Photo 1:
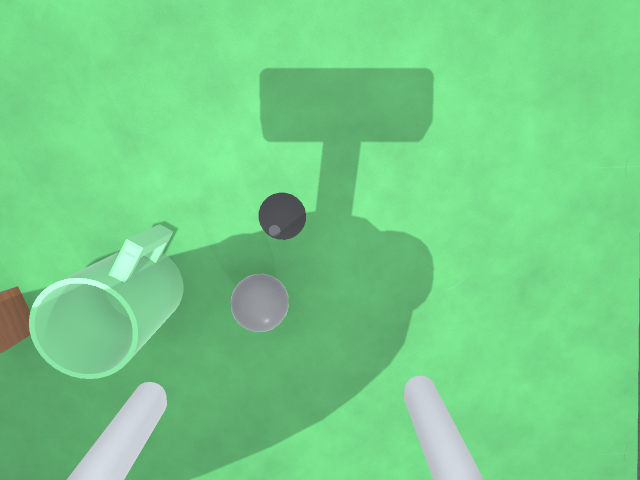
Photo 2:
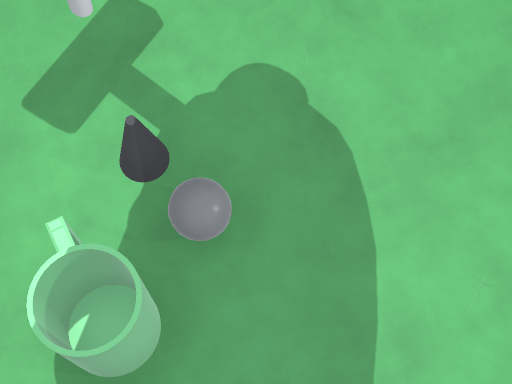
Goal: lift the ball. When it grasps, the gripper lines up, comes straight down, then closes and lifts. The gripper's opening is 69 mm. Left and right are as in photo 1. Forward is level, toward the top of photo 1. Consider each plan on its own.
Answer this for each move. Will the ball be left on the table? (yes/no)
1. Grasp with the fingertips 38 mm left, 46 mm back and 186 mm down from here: yes
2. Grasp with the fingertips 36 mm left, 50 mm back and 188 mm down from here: yes
